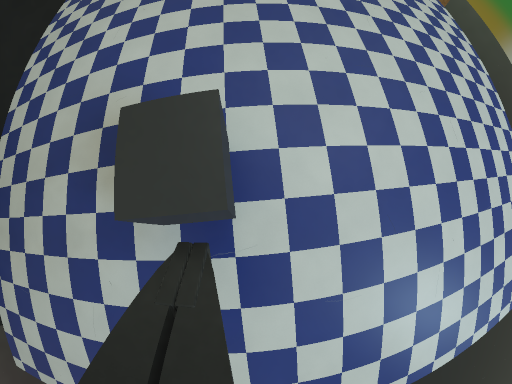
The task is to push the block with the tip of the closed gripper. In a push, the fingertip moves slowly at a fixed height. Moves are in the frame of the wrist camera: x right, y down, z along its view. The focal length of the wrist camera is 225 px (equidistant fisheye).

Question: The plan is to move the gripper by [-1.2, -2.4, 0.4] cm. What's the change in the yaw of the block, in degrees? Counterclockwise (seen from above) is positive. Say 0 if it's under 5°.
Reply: -8

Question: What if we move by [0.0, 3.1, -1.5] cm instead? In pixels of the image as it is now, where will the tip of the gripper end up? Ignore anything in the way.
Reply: [191, 321]

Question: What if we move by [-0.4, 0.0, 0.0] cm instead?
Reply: [188, 253]
